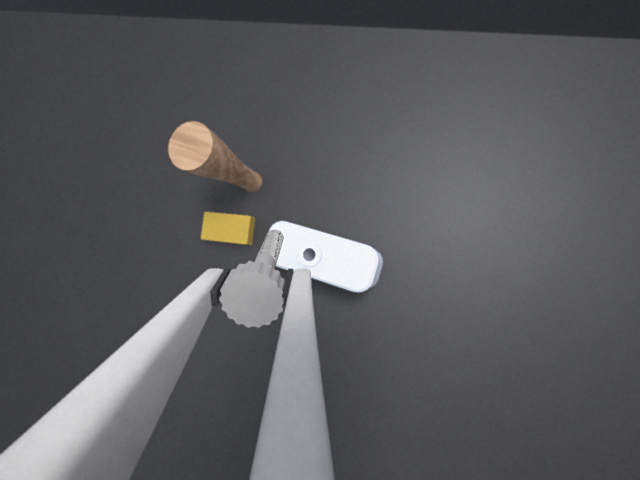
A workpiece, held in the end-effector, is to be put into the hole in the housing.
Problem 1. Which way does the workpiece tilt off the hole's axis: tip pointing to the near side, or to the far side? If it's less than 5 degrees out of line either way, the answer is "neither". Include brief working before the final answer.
Tip at (275, 237)
50 mm back along its center line: (255, 291)
If it were straight, that would be at (215, 221)
The difference has a component of 44.4 px to the near side
At about 2.96 px/mm, that's 44.4 / 2.96 = 15.0 mm
Its tail end leans asin(15.0 / 50) = 17° that way, so its tip points to the far side
So: far side
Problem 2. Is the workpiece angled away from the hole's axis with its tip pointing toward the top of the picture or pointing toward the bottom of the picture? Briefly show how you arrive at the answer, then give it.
Tip at (275, 237)
50 mm back along its center line: (255, 291)
If it were straight, that would be at (215, 221)
The difference has a component of 60.3 px toward the bottom of the picture
At about 3.26 px/mm, that's 60.3 / 3.26 = 18.5 mm
Its tail end leans asin(18.5 / 50) = 22° that way, so its tip points toward the top of the picture
So: up
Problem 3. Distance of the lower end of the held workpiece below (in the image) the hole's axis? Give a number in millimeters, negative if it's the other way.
-5.3
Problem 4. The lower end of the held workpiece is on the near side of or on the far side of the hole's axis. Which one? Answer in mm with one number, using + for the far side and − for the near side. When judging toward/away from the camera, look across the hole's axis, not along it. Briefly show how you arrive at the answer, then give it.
Tip at (275, 237), hole at (309, 254)
Gap along the axis ≈ 75.5 mm
Pushed straight in, it lands at (316, 248)
Its miss has a component of 6.1 px to the near side
Scale that way ≈ 1.45 px/mm
Offset = 6.1 / 1.45 = 4.2 mm
So: -4.2
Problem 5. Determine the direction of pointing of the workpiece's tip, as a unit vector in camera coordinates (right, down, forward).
[0.00, -0.34, 0.94]
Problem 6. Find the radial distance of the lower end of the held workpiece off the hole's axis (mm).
6.8 mm
